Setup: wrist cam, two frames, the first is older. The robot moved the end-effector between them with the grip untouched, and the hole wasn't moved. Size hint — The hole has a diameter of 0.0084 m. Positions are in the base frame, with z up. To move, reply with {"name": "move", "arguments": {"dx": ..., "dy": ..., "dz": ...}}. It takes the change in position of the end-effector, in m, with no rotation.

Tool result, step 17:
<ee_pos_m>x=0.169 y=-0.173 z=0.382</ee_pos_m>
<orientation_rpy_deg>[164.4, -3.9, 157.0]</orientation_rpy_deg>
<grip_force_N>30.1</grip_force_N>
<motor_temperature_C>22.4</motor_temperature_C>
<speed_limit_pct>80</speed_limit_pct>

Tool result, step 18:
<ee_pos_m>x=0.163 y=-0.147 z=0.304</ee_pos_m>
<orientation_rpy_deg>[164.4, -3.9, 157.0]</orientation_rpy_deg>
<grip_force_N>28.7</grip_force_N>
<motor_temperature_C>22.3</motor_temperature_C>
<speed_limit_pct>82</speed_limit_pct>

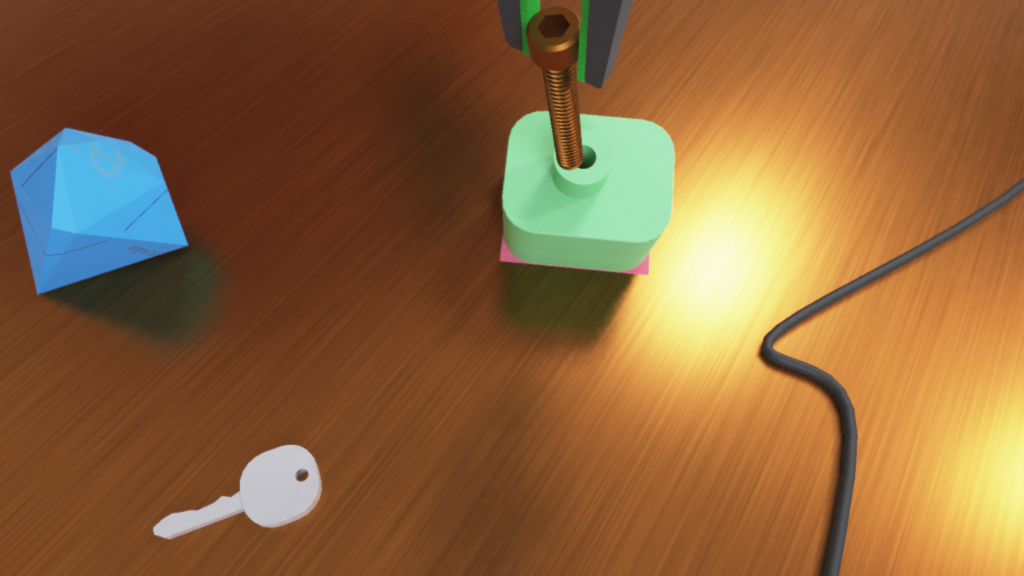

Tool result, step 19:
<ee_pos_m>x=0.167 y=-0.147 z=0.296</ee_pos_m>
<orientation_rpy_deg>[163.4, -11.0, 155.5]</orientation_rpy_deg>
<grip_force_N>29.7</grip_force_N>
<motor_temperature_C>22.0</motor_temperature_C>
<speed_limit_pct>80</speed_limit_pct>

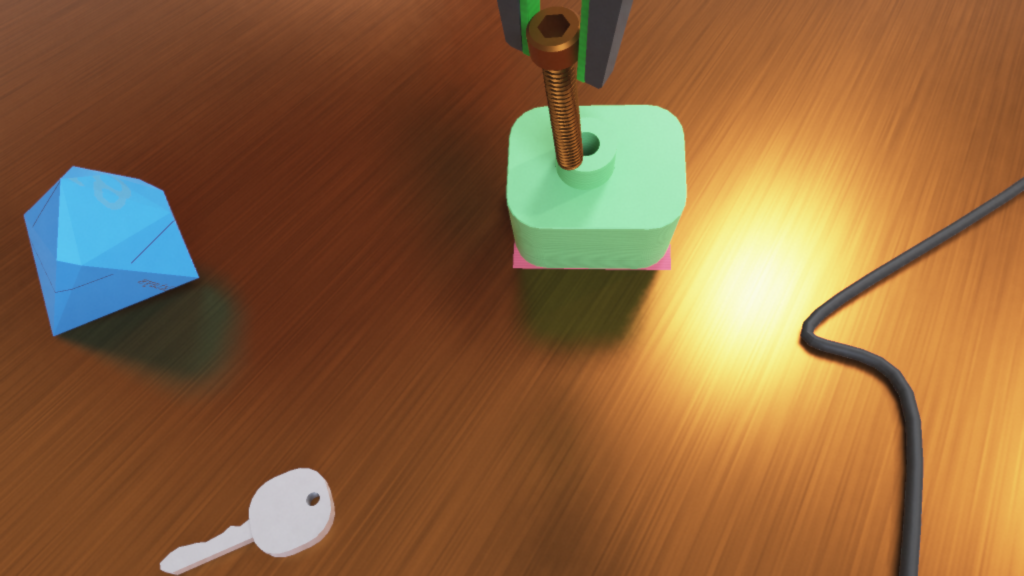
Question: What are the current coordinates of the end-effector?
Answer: x=0.167 y=-0.147 z=0.296
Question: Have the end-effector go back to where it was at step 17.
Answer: {"name": "move", "arguments": {"dx": 0.002, "dy": -0.026, "dz": 0.086}}
